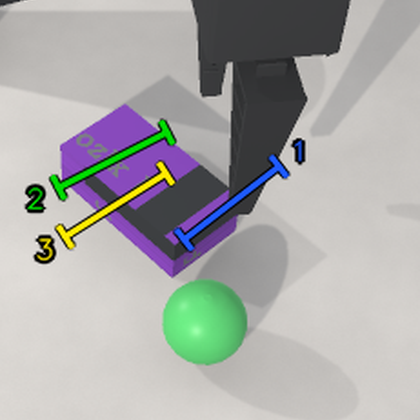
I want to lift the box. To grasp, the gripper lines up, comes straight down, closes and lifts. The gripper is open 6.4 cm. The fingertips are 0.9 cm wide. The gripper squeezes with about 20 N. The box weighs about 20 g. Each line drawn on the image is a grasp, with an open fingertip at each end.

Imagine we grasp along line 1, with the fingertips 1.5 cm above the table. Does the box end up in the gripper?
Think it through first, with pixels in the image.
Open fingertips: (184, 239) and (278, 166)
Way in: a finger hits the box at (190, 233).
Answer: No
